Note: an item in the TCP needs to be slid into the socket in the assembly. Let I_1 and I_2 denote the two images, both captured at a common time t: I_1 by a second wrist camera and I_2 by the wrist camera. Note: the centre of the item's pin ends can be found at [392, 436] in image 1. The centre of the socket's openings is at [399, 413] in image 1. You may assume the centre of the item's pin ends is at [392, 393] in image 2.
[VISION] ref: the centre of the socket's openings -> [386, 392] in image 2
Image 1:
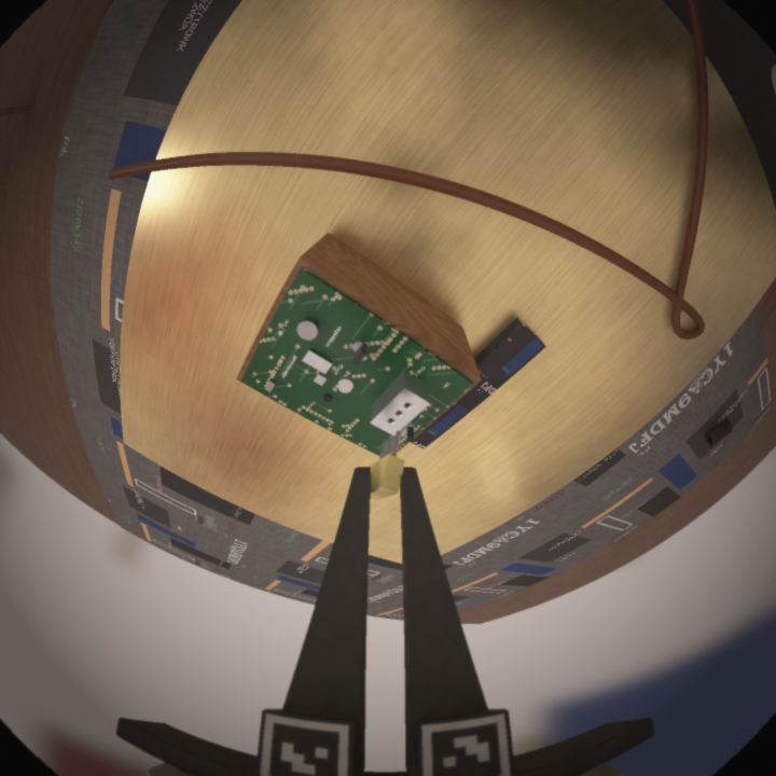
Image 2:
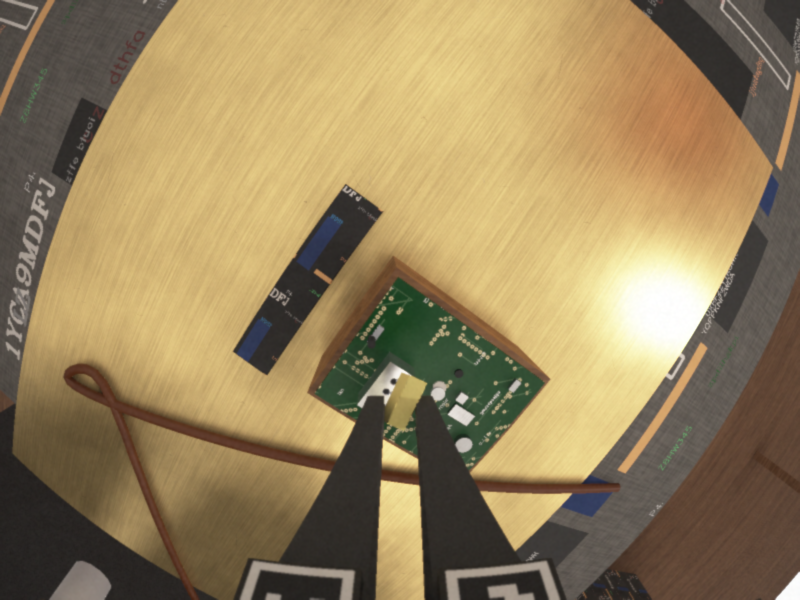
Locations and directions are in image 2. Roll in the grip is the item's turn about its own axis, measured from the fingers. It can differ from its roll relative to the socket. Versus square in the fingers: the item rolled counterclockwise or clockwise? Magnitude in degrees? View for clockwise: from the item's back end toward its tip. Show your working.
Across its tip, its midline runs from [385, 408] to [399, 378]
Square in the fingers, that would run from [392, 410] to [392, 377]
So it's rolled about 26° clockwise
Answer: clockwise, 26°

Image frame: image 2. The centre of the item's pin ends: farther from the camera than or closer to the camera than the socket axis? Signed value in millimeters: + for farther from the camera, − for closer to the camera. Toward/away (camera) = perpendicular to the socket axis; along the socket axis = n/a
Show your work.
Image 2: tip at [392, 393], socket at [386, 392]
Image 1: tip at [392, 436], socket at [399, 413]
Let g be the gap along the axis, d the offset away from image 2's camera, and s the offset to the right in image 2
s ≈ 2.4 mm
In image 2 it looks 0.7 mm out along the axis: 0.42 g + 0.91 d - 0.02 s = 0.7
In image 1 it looks 8.4 mm out along the axis: 0.68 g - 0.74 d + 0.02 s = 8.4
Solving: g = 8.8 mm, d = -3.2 mm
Answer: -3.2

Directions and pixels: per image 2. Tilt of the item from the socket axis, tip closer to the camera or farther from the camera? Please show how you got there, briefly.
Tip at [392, 393]
20 mm back along its center line: [405, 402]
If it were straight, that would be at [394, 420]
The difference has a component of 16.3 px closer to the camera
At about 2.83 px/mm, that's 16.3 / 2.83 = 5.8 mm
Its back end leans asin(5.8 / 20) = 17° that way, so its tip points farther from the camera
Answer: farther

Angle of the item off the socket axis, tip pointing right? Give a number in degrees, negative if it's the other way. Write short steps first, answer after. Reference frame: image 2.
Tip at [392, 393]
20 mm back along its center line: [405, 402]
If it were straight, that would be at [394, 420]
The difference has a component of 11.5 px right
At about 3.24 px/mm, that's 11.5 / 3.24 = 3.5 mm
Its back end leans asin(3.5 / 20) = 10° that way, so its tip points left
Answer: -10

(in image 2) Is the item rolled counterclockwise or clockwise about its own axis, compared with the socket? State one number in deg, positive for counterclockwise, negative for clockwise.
8

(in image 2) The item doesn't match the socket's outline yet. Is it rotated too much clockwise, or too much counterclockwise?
It's rotated too much counterclockwise.
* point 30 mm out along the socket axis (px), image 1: [397, 478]
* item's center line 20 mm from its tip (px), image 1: [380, 487]
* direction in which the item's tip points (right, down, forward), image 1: [0.21, -0.80, 0.57]
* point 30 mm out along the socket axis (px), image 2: [387, 432]
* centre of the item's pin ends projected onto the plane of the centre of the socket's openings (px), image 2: [392, 383]
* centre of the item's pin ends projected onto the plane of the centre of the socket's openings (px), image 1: [393, 419]

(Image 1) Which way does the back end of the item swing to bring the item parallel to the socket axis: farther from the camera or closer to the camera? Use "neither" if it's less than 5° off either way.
closer

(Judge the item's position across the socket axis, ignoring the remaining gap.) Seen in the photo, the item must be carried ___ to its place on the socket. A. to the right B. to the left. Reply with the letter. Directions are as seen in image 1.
A

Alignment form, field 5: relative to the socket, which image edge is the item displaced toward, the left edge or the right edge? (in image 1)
Left edge

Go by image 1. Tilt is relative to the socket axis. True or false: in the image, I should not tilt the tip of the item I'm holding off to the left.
False

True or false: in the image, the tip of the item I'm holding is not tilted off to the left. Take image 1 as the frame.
True

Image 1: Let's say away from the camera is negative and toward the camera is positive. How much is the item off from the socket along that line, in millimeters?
-3.4 mm

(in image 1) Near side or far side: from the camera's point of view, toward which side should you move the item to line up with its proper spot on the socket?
Near side
